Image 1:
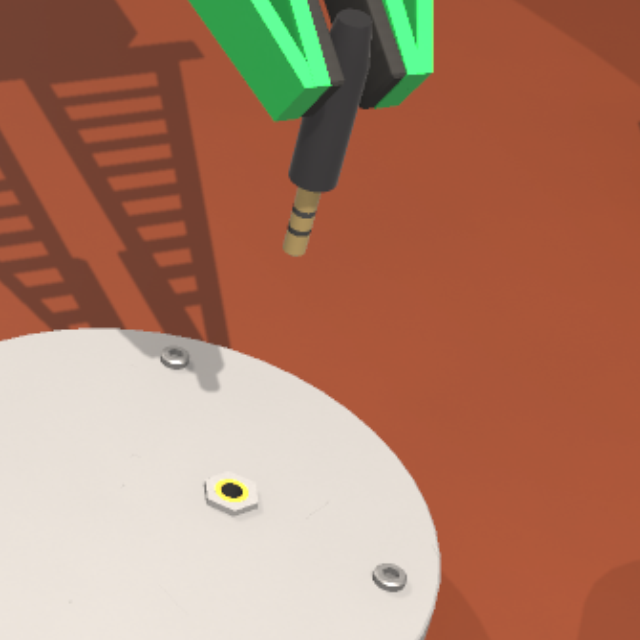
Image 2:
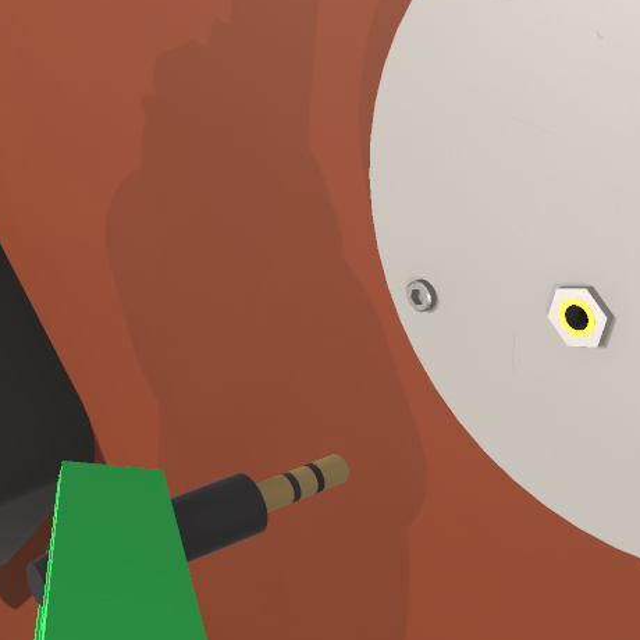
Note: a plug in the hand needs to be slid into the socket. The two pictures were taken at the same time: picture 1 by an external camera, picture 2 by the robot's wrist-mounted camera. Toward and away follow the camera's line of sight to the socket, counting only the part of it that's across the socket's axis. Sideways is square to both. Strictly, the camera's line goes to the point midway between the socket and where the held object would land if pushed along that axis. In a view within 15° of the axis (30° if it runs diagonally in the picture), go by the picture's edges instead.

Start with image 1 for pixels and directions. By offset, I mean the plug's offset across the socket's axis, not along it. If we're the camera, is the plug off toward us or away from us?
away from us
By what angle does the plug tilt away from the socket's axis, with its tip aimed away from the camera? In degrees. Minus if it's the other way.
3
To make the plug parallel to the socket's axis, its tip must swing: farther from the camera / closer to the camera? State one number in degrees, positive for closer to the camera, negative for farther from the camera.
3
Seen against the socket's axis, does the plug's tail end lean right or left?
right
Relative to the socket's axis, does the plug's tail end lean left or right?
right
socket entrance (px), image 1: (231, 490)
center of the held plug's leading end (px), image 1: (293, 251)
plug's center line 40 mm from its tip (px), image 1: (352, 27)
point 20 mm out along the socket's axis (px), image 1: (252, 396)
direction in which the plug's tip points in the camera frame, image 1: [-0.09, 0.77, 0.63]
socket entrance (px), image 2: (576, 317)
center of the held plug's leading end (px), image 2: (342, 466)
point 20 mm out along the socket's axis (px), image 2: (475, 362)
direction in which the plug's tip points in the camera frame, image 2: [0.88, -0.25, 0.41]
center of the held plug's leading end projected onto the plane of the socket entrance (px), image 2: (585, 354)
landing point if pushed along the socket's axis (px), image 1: (243, 472)
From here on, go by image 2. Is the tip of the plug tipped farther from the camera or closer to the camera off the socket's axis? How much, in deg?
closer, 1°
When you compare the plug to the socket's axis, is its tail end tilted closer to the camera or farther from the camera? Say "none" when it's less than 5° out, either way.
none
